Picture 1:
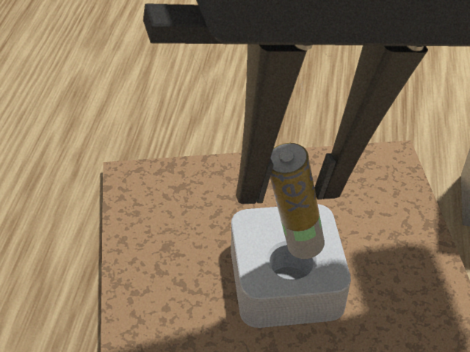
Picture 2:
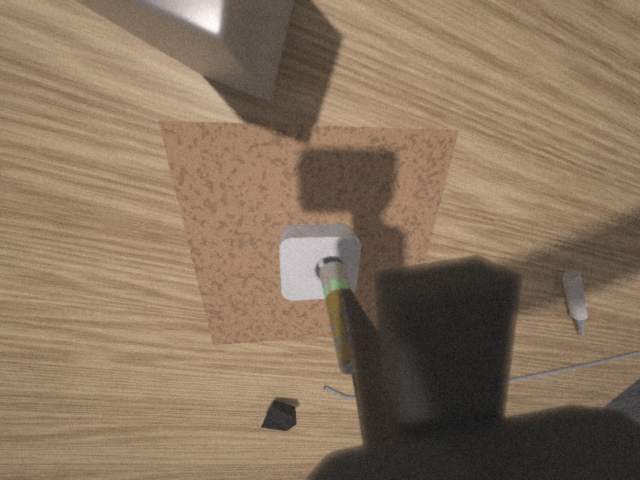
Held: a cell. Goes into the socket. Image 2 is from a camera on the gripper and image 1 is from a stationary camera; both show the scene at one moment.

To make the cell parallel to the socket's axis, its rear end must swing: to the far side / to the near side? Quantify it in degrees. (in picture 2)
13° to the near side
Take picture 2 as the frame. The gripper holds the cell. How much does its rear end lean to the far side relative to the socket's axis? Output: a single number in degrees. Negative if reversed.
13
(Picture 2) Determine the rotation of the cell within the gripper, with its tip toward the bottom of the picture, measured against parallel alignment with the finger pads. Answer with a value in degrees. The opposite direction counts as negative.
-23
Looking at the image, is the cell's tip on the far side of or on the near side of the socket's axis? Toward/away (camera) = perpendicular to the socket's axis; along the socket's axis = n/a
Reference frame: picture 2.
near side
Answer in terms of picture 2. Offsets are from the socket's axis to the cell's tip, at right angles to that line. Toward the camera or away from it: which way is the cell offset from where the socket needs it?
Toward
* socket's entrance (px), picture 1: x=291, y=259
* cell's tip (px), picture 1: x=306, y=243
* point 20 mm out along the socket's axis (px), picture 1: x=295, y=226
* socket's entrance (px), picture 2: x=330, y=270
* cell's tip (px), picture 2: x=332, y=270
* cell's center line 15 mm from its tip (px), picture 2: x=338, y=292
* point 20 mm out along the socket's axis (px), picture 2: x=336, y=292
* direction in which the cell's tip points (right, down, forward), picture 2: [-0.15, -0.62, 0.77]
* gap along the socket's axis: 8 mm
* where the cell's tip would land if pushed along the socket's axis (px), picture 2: x=329, y=262
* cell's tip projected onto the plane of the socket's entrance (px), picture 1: x=304, y=257
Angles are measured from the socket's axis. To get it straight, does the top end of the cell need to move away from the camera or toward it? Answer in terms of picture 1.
Away
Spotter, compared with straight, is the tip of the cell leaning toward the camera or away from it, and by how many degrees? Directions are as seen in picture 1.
Away from the camera, 6°
